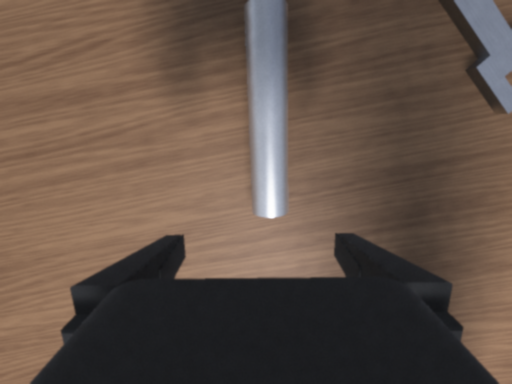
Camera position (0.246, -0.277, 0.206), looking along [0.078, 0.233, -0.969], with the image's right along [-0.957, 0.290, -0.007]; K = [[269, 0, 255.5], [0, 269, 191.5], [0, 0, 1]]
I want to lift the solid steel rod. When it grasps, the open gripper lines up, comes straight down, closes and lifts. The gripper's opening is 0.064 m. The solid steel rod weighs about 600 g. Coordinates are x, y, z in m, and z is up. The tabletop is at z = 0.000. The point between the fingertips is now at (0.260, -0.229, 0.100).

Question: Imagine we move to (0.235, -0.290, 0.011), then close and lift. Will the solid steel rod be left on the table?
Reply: No.
